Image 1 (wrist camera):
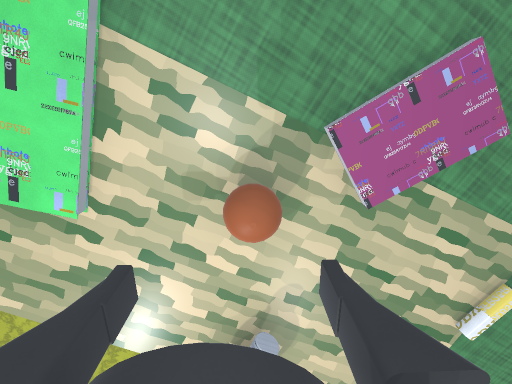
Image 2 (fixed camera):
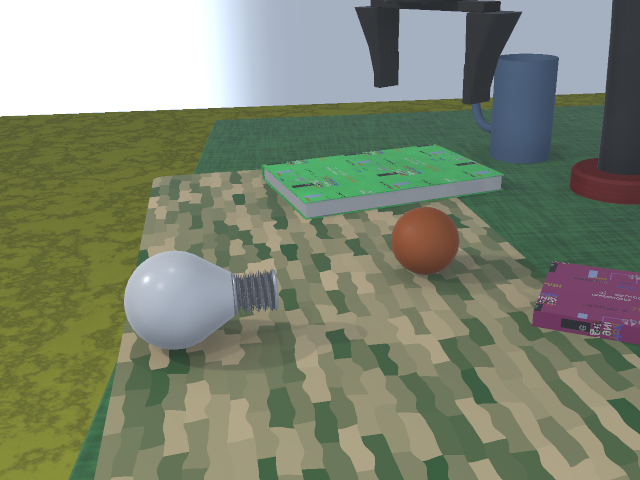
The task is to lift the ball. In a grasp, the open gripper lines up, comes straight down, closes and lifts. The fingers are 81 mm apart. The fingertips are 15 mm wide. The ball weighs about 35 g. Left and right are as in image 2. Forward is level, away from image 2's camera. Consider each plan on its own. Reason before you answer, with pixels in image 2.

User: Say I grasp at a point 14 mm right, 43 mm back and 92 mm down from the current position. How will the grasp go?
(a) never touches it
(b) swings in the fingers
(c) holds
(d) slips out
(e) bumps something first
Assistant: Open fingertips: (414, 226) and (501, 261)
Their height above the table: 33 mm
Way in: a finger hits the ball at (415, 209).
Answer: e

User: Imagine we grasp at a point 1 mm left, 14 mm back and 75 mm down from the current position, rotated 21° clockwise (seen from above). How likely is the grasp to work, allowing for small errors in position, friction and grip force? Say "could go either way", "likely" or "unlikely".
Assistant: Open fingertips: (406, 188) and (449, 223)
Their height above the table: 50 mm
Way in: clear.
Between the pads: nothing. They close 2 mm short of it.
Answer: unlikely
